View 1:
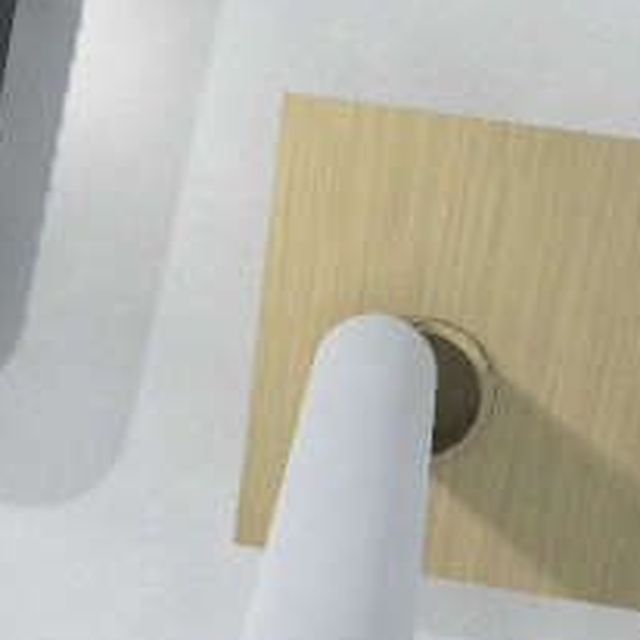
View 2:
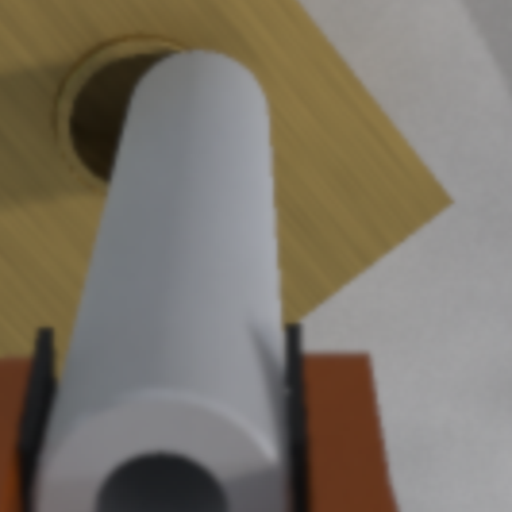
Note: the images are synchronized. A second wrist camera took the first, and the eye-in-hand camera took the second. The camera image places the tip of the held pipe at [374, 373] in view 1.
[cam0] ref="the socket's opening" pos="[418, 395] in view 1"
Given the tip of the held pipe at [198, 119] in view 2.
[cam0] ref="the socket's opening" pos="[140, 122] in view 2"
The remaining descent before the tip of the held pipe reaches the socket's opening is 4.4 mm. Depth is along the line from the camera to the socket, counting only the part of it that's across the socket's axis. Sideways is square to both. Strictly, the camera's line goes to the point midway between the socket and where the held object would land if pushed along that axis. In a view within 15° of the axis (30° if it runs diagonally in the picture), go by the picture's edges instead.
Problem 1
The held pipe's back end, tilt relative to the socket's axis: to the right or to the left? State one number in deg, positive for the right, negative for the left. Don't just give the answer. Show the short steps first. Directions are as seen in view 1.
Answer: Leading end at [374, 373]
50 mm back along its center line: [347, 536]
If it were straight, that would be at [319, 435]
The difference has a component of 25.6 px to the right
At about 8.48 px/mm, that's 25.6 / 8.48 = 3.0 mm
Its back end leans asin(3.0 / 50) = 3° that way, so its leading end points to the left
Answer: 3

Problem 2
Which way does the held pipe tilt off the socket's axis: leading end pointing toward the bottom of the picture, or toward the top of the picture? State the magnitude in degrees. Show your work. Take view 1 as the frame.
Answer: Leading end at [374, 373]
50 mm back along its center line: [347, 536]
If it were straight, that would be at [319, 435]
The difference has a component of 103.2 px toward the bottom of the picture
At about 8.4 px/mm, that's 103.2 / 8.4 = 12.3 mm
Its back end leans asin(12.3 / 50) = 14° that way, so its leading end points toward the top of the picture
Answer: 14 deg up

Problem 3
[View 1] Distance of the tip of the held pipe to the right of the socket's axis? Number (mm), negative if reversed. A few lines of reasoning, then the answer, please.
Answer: Leading end at [374, 373], socket at [418, 395]
Gap along the axis ≈ 4.4 mm
Pushed straight in, it lands at [378, 369]
Its miss has a component of 40.0 px to the left
Scale that way ≈ 6.72 px/mm
Offset = 40.0 / 6.72 = 6.0 mm
Answer: -6.0

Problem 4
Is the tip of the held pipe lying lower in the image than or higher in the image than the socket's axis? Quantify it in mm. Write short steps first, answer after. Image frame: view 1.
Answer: Leading end at [374, 373], socket at [418, 395]
Gap along the axis ≈ 4.4 mm
Pushed straight in, it lands at [378, 369]
Its miss has a component of 25.2 px toward the top of the picture
Scale that way ≈ 6.77 px/mm
Offset = 25.2 / 6.77 = 3.7 mm
Answer: 3.7 mm higher
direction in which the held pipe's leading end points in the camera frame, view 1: [0.09, -0.55, 0.83]
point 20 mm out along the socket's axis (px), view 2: [168, 179]
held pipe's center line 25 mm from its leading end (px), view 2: [194, 167]
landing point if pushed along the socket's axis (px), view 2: [191, 108]

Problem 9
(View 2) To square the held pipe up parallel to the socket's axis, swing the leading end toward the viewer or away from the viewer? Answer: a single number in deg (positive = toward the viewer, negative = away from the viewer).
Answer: 12

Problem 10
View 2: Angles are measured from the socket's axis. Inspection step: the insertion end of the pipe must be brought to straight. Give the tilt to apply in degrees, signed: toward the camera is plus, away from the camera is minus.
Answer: 12°
